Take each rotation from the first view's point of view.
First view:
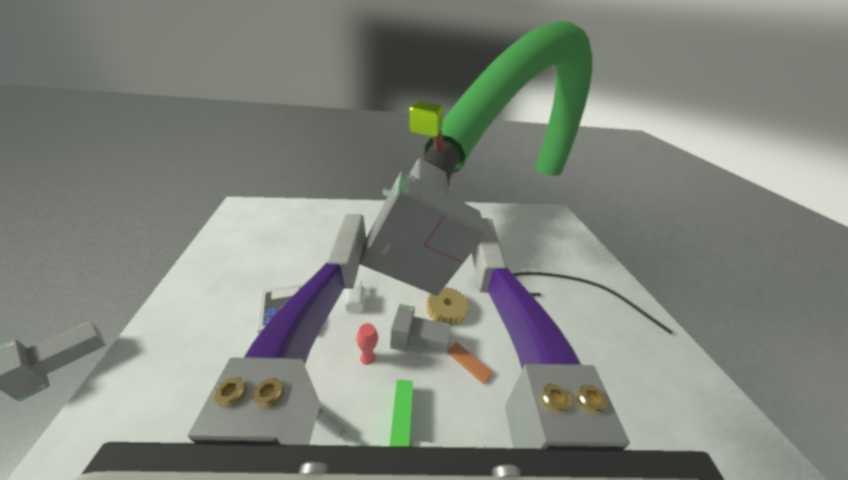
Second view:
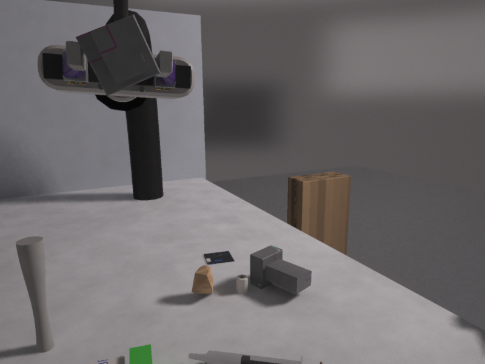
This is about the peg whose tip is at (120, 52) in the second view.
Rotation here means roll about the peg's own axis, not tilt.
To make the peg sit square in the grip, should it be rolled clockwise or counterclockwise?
Counterclockwise
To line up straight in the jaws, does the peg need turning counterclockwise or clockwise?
Counterclockwise
